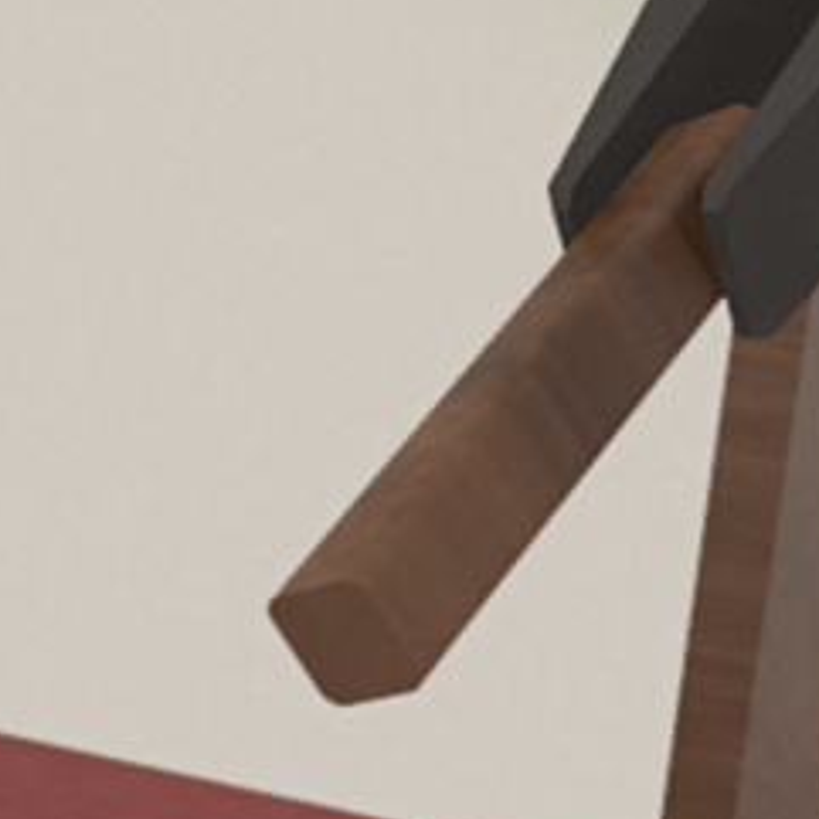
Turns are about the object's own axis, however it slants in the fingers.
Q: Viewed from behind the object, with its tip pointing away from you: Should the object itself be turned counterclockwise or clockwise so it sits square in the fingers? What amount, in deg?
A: Counterclockwise, 18°
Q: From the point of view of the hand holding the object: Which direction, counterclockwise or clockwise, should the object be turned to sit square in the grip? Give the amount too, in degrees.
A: Counterclockwise, 18°
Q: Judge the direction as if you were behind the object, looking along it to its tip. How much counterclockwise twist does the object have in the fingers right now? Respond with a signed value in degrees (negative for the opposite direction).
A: -18
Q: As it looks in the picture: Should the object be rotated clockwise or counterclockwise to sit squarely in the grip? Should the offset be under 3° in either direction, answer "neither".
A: Clockwise
